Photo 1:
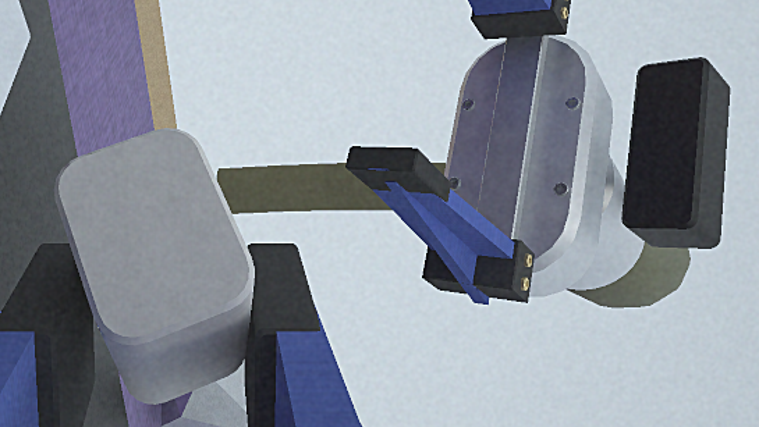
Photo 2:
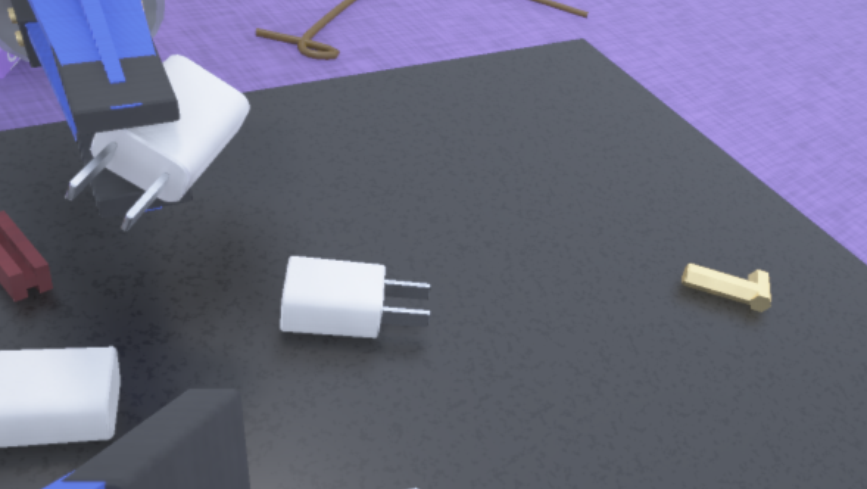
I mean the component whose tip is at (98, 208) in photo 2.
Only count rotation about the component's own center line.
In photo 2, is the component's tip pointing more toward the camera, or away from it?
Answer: Toward
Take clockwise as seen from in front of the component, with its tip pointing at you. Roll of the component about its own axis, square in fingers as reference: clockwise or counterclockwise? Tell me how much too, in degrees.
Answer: Clockwise, 22°
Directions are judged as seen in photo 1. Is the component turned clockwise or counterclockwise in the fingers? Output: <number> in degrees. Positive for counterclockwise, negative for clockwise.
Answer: 22
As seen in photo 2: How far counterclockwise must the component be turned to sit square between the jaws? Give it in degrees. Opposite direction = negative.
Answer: 22
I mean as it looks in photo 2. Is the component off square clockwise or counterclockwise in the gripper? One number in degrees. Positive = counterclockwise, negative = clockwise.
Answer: -22
